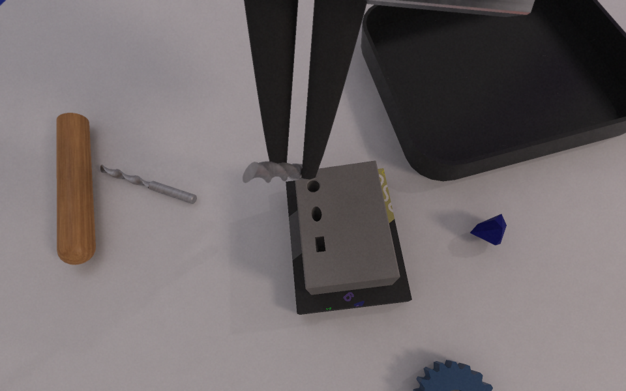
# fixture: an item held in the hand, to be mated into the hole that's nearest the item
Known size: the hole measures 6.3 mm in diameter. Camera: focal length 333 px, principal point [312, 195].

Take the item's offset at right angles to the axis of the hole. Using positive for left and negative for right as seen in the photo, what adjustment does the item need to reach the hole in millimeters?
+2 mm
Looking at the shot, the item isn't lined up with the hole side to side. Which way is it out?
Right
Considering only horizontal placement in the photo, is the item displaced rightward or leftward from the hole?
It's displaced rightward.
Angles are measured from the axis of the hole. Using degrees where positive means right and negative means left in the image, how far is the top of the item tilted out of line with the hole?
-13°
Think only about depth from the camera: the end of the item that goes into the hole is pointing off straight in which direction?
Away from the camera
